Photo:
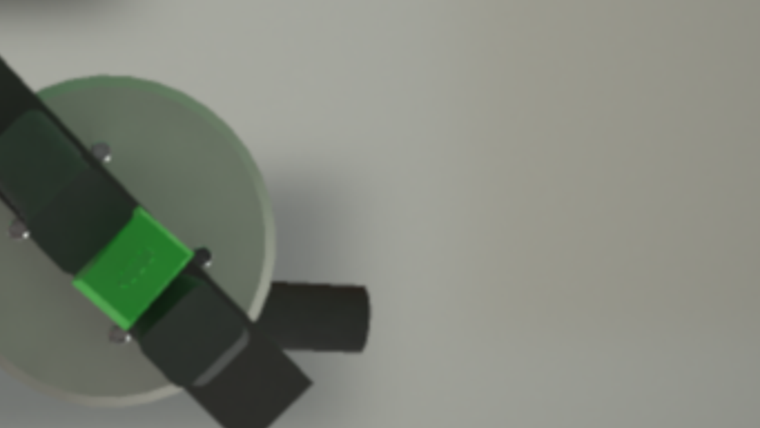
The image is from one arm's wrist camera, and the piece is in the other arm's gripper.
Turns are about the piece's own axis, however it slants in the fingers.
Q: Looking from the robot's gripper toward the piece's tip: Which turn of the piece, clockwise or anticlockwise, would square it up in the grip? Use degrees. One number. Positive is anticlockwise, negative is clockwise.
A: 5
